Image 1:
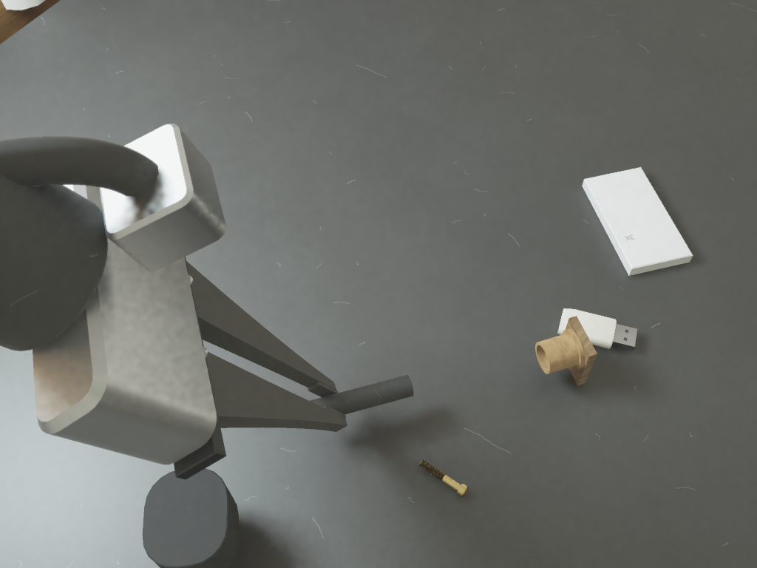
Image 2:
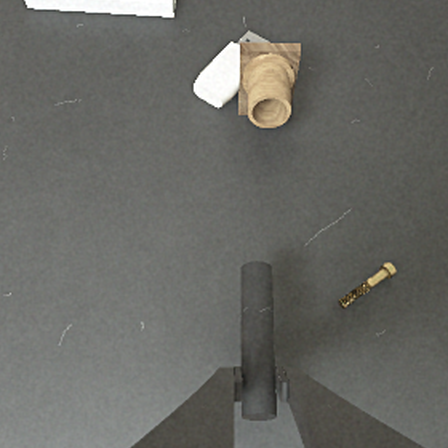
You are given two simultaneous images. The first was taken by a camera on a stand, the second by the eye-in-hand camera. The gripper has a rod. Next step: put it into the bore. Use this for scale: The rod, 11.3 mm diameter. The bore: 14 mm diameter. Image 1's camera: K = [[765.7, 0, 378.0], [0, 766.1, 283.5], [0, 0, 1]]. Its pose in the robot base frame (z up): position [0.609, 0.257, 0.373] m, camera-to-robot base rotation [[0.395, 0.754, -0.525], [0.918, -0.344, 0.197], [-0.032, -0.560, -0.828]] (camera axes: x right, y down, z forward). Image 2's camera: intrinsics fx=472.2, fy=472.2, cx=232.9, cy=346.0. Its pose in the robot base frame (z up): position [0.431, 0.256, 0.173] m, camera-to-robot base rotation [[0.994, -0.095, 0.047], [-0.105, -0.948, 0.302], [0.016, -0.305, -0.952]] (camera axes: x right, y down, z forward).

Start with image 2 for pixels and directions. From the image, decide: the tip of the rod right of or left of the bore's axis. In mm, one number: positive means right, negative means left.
-6.6

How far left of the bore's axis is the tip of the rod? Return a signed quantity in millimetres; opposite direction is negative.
6.6

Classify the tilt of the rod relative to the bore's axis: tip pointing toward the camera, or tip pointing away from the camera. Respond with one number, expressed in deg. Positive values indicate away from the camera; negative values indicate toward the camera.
3

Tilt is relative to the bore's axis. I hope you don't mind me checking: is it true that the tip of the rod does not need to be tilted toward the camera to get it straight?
No

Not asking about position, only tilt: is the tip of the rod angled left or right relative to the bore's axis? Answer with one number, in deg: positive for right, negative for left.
0

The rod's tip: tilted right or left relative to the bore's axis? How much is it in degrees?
0°

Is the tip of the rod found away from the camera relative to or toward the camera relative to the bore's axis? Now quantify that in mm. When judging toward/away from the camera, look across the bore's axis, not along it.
1.0 mm toward

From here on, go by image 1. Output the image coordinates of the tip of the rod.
x=410, y=385

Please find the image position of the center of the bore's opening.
x=542, y=358

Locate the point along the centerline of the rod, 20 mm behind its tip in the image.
x=372, y=395

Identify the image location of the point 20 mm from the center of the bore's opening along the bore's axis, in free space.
x=506, y=368

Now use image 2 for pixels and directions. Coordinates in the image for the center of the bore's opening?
x=269, y=112

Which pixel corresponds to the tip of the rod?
x=256, y=269

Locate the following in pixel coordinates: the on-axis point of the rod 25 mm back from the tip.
x=257, y=334

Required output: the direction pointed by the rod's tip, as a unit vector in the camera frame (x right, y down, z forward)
[0.00, -0.93, 0.36]

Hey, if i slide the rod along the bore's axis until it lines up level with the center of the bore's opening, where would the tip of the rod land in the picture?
x=253, y=111

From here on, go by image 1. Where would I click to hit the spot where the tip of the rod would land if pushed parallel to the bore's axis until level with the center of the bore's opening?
x=537, y=347

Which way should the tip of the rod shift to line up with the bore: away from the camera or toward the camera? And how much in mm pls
2.5 mm toward
